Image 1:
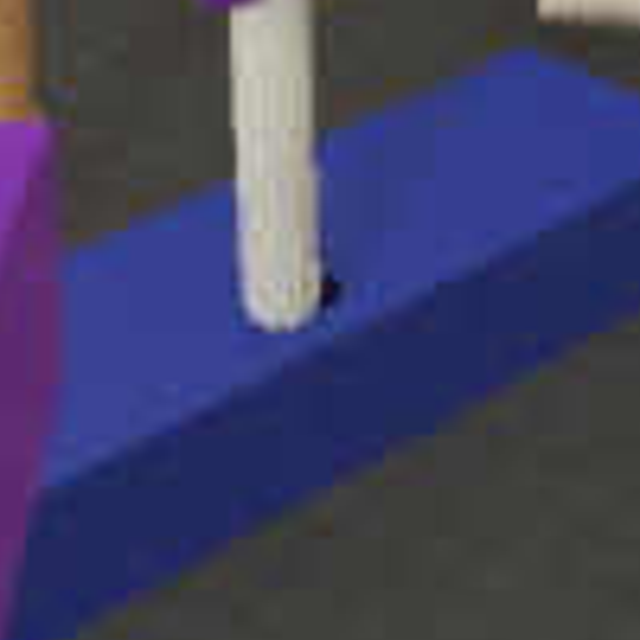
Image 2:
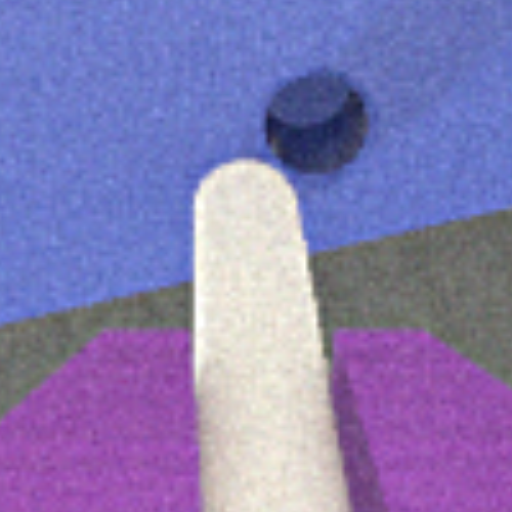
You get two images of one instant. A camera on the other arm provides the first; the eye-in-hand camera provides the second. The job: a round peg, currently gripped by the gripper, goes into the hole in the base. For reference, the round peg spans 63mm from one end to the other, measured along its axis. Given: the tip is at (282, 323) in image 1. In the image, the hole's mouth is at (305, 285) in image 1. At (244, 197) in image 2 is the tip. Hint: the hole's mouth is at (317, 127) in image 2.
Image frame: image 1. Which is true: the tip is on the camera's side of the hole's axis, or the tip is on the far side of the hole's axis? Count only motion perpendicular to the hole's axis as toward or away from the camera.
camera's side
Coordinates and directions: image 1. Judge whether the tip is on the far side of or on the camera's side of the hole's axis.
camera's side
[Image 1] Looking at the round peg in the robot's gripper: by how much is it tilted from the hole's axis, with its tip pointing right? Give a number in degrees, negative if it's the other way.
0
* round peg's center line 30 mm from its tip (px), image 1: (272, 78)
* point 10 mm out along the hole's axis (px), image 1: (302, 207)
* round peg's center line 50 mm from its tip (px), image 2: (269, 477)
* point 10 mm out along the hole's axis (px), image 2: (327, 162)
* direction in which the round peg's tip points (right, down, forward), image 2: [0.02, -0.29, 0.96]
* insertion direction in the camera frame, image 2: [0.01, -0.28, 0.96]
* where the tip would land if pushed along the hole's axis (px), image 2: (243, 196)
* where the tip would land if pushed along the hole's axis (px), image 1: (282, 324)
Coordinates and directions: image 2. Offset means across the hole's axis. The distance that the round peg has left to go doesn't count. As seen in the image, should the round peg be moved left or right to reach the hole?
Right
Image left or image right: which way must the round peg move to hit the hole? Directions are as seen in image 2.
Image right
